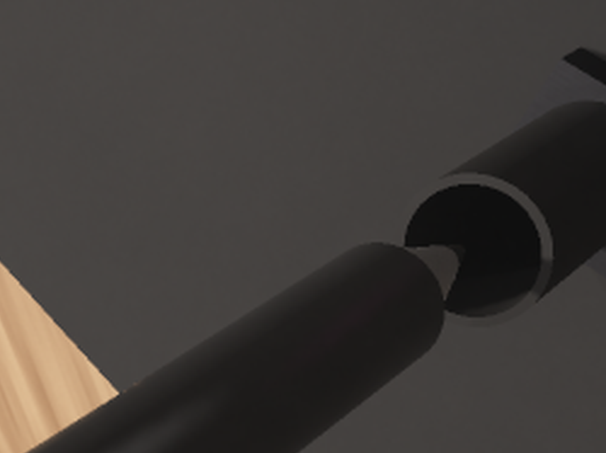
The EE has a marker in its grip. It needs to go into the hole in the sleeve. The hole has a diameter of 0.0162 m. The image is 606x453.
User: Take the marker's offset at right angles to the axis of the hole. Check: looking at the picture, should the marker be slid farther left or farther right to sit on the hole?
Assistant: Farther right
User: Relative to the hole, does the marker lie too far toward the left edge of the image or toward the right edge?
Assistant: It lies too far toward the left edge.
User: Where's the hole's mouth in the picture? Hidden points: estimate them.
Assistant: [471, 251]
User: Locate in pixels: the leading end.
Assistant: [458, 250]
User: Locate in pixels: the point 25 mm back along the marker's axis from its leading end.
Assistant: [369, 313]
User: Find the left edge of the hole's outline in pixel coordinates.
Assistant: [404, 236]
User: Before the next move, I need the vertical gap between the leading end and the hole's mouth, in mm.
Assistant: 1.5 mm
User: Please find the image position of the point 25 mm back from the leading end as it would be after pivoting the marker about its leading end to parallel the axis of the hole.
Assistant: [370, 313]
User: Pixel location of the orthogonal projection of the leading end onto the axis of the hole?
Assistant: [466, 255]
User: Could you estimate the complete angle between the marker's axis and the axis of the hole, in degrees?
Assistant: 0°
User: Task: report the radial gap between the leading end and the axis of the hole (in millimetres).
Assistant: 1.0 mm
